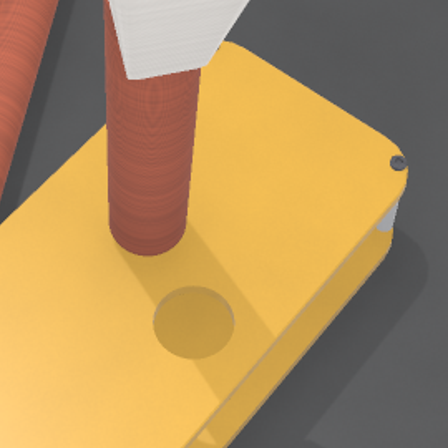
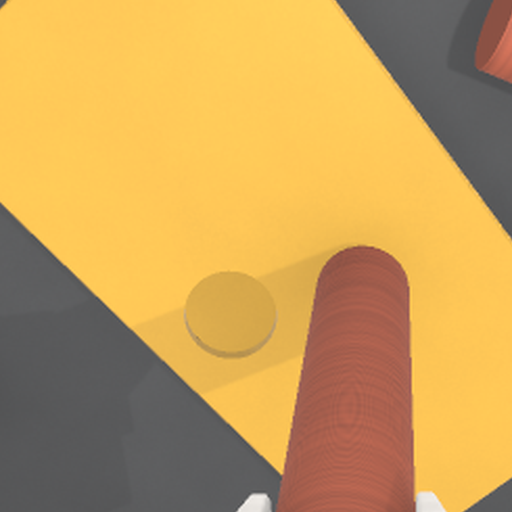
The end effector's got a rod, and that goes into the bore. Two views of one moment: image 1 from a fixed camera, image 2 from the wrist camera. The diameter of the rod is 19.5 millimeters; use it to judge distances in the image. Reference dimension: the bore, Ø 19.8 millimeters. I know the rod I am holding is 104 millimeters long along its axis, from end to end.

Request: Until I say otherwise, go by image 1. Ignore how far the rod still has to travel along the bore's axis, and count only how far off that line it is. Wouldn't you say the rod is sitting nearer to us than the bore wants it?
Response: No
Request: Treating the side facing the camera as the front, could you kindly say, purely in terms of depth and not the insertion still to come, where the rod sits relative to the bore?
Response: Behind it
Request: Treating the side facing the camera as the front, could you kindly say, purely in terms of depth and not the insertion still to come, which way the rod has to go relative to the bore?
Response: Toward the front
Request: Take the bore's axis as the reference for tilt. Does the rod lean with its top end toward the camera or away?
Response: toward
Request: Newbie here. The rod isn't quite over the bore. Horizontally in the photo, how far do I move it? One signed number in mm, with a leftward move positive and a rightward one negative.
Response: -11.3 mm
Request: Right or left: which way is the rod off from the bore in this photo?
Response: It's off to the left.
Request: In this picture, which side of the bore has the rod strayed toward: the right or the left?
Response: It has strayed toward the left.
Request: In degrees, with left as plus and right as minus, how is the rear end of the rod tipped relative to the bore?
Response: -2°
